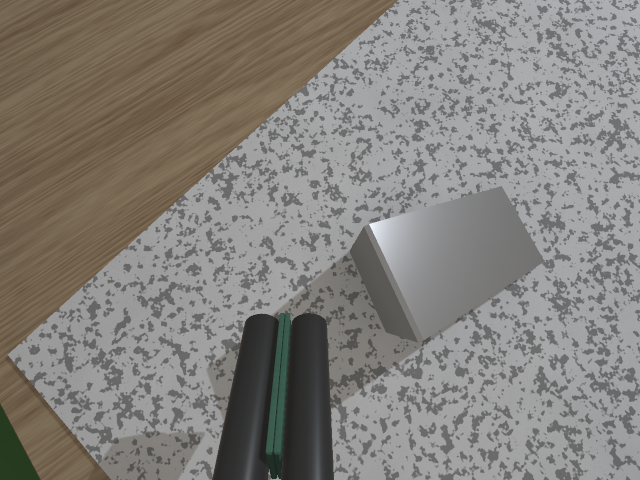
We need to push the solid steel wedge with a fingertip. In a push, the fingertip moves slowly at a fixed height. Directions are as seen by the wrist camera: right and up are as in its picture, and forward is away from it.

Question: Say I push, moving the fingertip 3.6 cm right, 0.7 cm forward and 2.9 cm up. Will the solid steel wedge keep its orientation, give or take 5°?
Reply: No.

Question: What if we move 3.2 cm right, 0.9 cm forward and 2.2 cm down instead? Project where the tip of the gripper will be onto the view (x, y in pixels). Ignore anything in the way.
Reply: (374, 381)

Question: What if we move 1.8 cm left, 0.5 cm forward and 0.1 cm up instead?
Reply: (236, 321)
